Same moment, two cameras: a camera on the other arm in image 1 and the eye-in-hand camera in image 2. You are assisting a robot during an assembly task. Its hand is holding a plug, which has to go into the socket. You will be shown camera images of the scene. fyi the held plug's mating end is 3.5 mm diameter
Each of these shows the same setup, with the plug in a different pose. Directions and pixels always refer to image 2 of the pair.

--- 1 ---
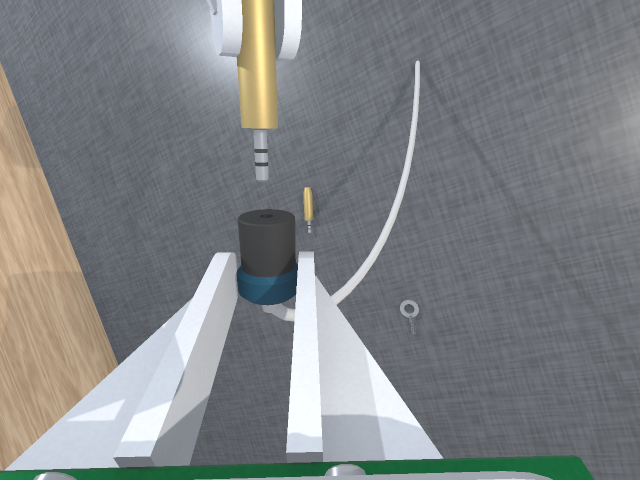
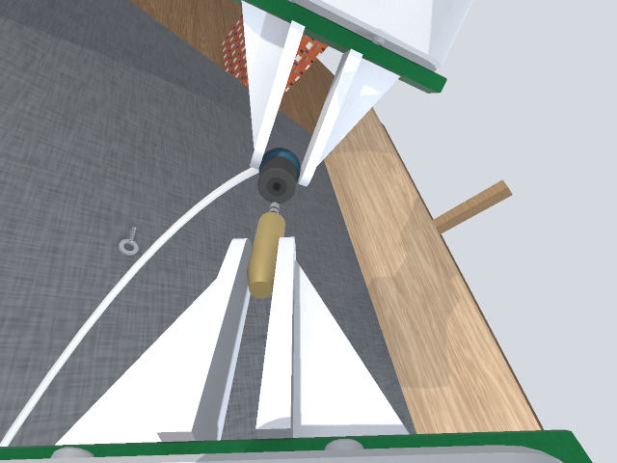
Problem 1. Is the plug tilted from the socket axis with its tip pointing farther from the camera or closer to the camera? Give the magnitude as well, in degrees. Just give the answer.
0°

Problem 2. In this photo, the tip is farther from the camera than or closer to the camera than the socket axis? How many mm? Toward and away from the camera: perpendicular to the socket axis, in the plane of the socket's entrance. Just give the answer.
farther, 4 mm

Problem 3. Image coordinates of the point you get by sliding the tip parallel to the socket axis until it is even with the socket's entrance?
(276, 195)

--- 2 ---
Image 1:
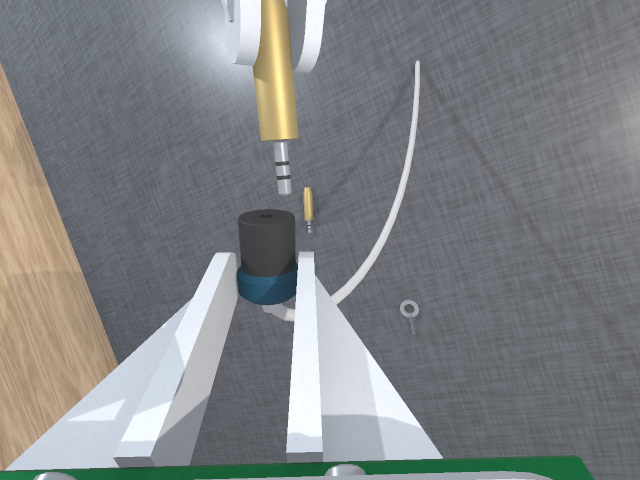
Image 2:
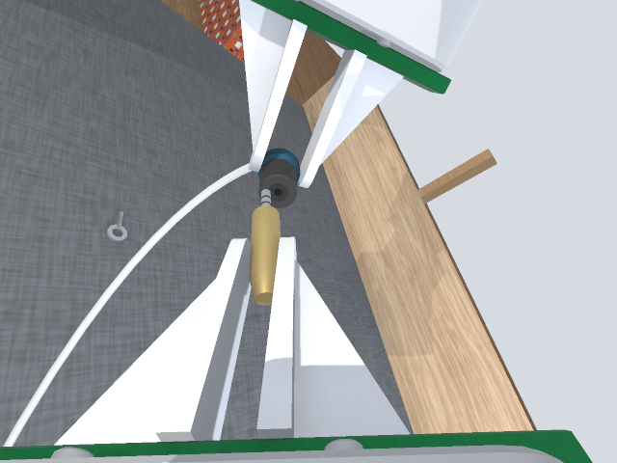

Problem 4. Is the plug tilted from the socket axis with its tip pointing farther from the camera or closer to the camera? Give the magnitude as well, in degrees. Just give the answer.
closer, 6°

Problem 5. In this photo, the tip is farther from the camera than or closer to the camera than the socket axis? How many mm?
closer, 4 mm

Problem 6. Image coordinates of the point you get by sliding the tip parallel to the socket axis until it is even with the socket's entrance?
(266, 183)

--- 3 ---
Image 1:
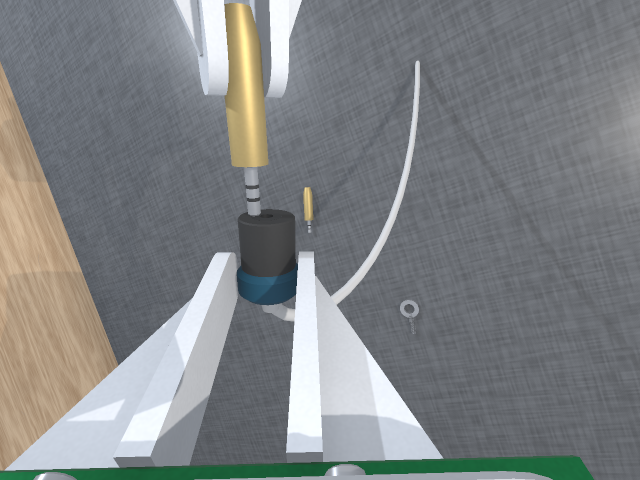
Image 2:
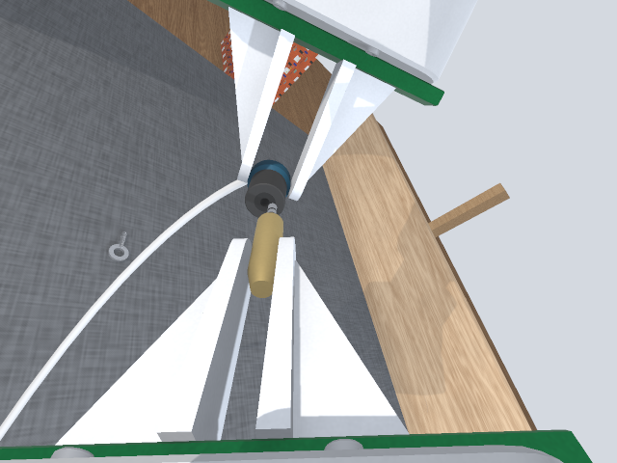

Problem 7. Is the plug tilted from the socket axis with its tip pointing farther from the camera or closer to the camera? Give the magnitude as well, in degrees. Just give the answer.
farther, 1°

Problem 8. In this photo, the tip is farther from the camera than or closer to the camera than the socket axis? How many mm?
farther, 1 mm

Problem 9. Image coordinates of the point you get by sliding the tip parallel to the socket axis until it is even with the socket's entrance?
(272, 206)

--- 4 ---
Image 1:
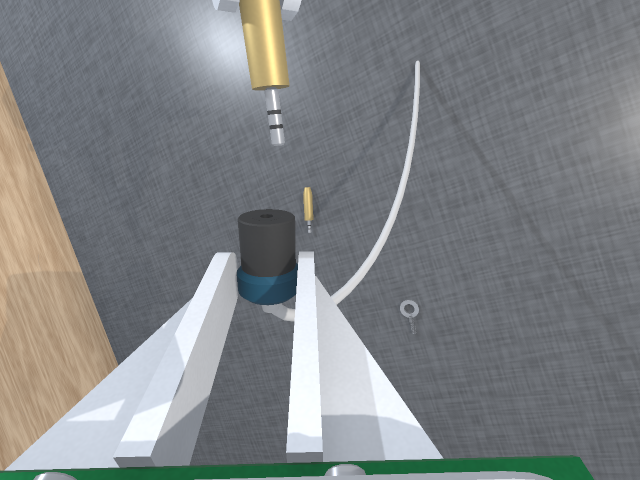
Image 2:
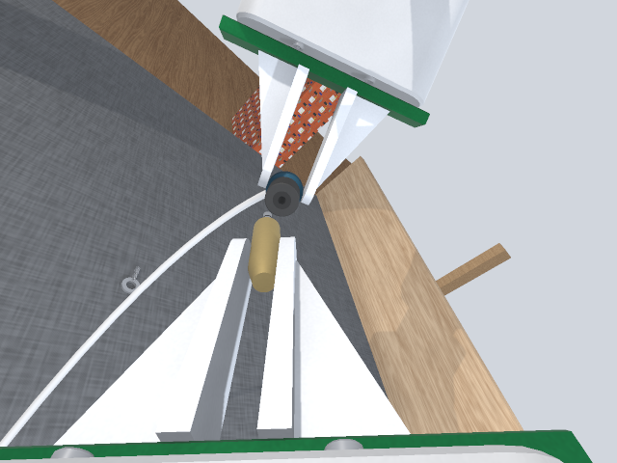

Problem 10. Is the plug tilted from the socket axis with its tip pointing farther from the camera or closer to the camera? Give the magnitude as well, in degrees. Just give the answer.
closer, 2°

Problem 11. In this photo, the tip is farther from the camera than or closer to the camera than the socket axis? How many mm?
farther, 2 mm

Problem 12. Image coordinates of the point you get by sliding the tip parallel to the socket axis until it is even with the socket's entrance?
(272, 202)

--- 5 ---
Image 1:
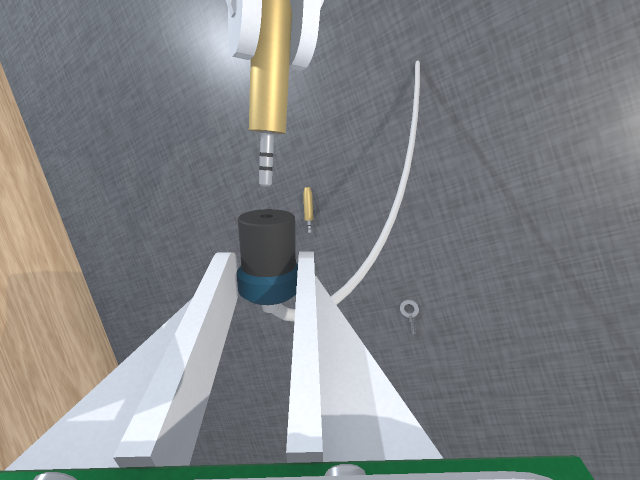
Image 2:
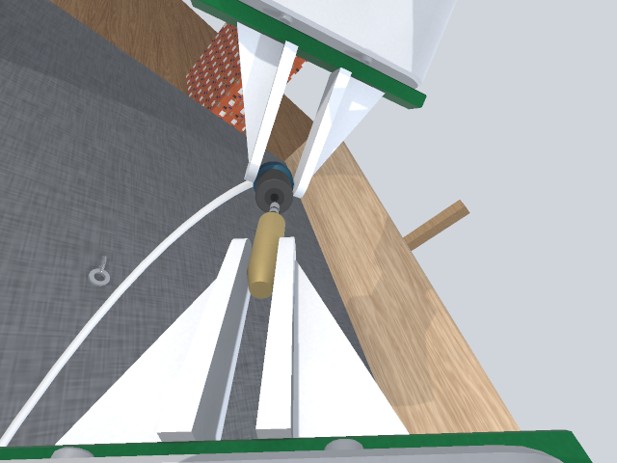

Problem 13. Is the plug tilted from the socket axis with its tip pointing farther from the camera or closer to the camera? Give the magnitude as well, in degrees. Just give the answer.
closer, 5°

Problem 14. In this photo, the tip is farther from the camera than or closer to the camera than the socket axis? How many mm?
0 mm

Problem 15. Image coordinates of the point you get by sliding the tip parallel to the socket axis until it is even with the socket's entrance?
(274, 197)

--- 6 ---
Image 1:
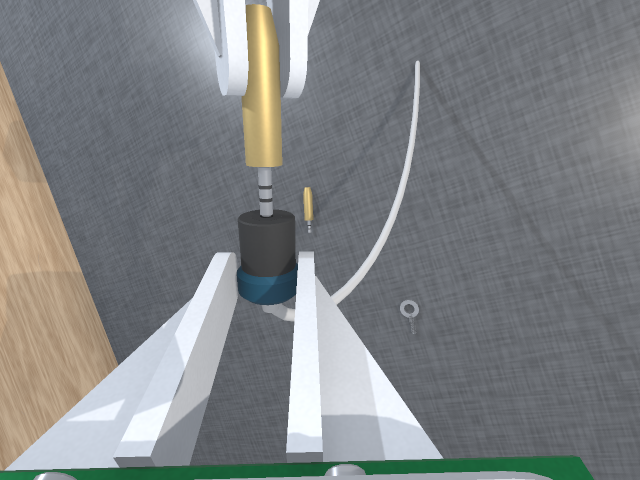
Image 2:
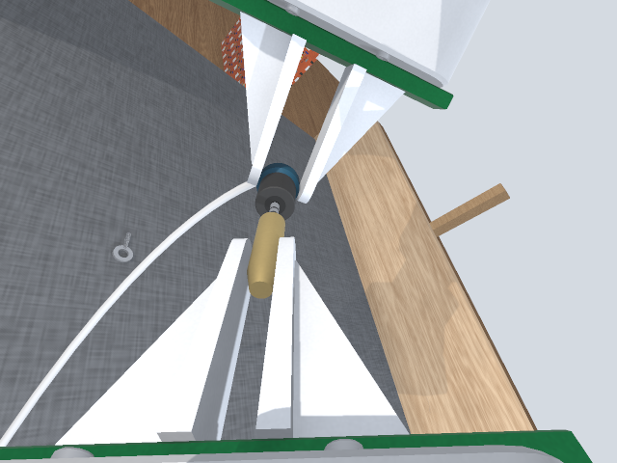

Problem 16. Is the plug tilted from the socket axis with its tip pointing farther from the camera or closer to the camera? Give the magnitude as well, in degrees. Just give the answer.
0°

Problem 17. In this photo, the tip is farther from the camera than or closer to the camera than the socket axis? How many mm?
0 mm

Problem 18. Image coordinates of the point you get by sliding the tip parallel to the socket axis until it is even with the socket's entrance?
(275, 205)
